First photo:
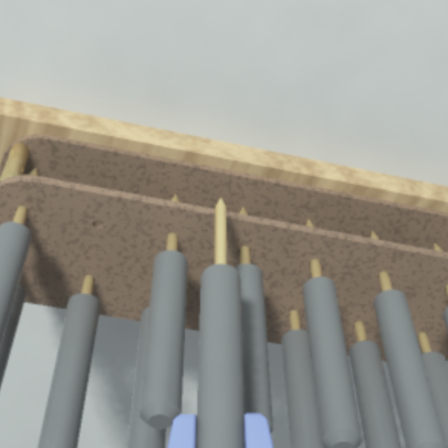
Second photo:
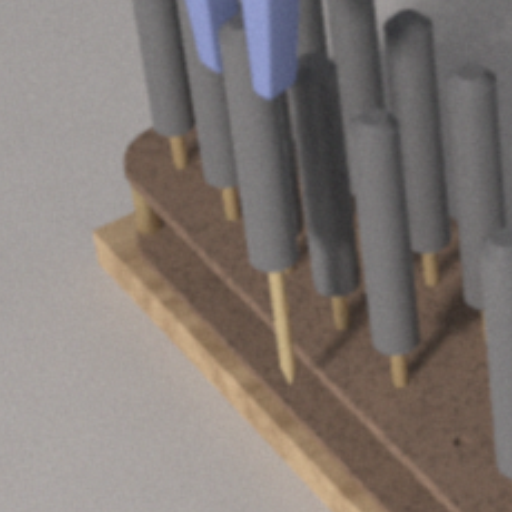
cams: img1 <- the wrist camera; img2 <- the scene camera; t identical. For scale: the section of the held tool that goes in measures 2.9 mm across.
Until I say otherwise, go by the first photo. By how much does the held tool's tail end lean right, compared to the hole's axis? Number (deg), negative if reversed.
0
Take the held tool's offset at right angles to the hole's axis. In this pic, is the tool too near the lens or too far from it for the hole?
Too near
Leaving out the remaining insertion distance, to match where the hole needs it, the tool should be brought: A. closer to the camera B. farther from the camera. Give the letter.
B
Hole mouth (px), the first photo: (98, 224)
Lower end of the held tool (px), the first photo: (220, 198)
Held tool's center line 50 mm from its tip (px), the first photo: (220, 338)
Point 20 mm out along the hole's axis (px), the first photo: (89, 272)
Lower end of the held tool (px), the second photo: (290, 382)
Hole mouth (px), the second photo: (461, 442)
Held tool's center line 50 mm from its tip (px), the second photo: (263, 174)
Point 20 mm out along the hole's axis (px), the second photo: (454, 361)
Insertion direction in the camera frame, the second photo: [0.06, 0.72, 0.69]
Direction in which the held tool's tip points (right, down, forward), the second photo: [0.06, 0.72, 0.69]
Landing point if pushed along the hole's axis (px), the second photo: (292, 395)
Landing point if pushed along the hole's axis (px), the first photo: (220, 191)
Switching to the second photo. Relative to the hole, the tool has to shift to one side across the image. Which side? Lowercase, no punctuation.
right
